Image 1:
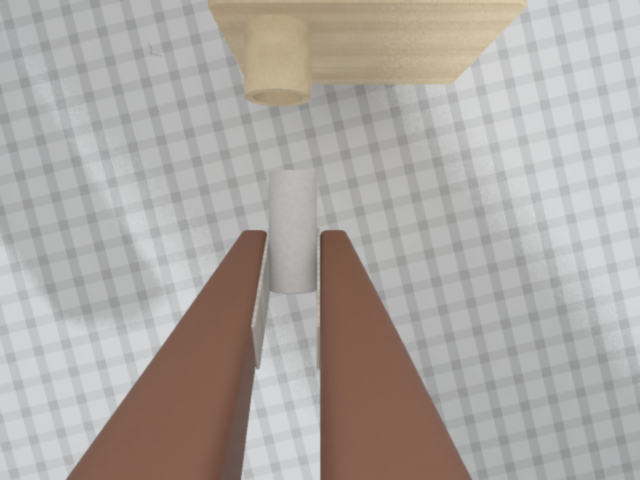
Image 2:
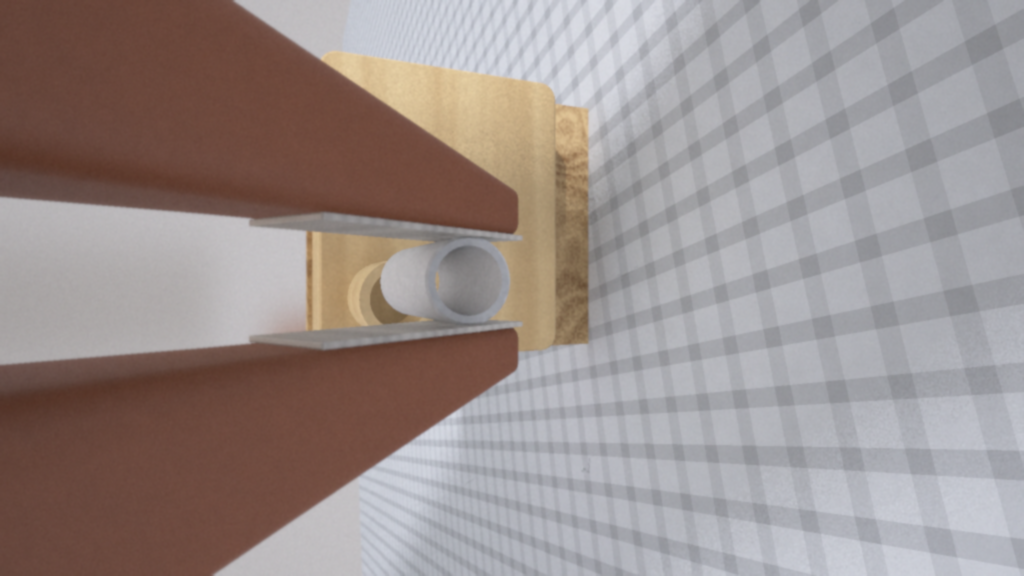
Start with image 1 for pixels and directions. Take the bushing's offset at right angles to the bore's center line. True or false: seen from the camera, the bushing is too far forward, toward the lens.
True
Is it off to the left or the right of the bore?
right
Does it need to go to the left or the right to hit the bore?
left
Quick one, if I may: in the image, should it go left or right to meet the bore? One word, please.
left
